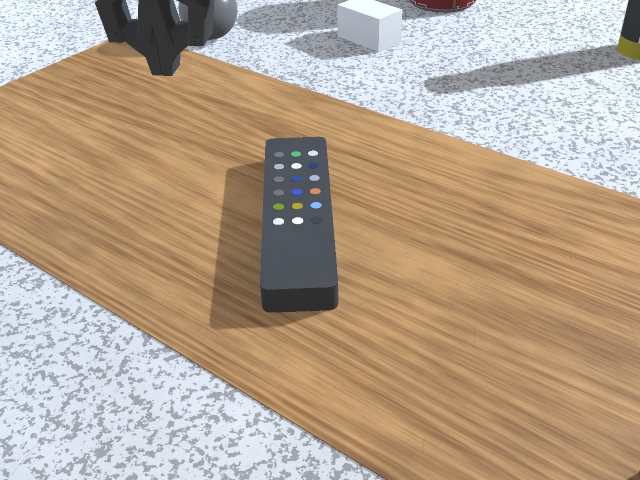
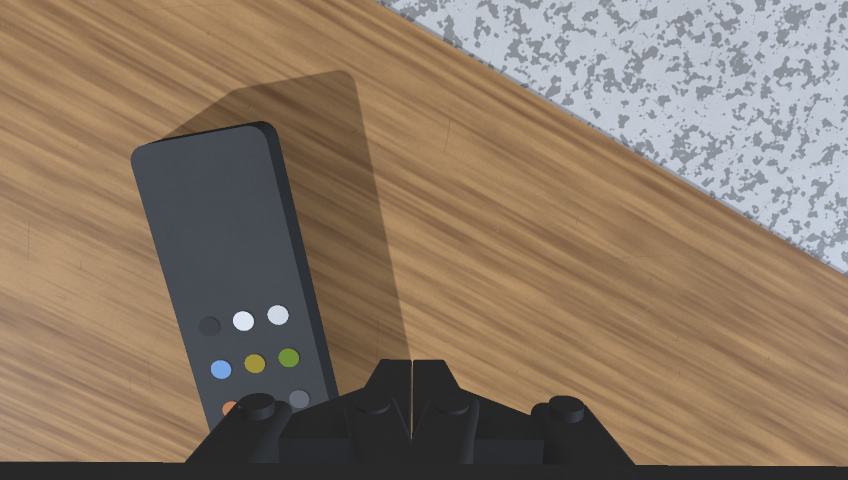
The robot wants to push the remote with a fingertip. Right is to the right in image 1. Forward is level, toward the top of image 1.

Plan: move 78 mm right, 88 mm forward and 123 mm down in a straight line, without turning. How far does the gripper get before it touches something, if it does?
About 159 mm
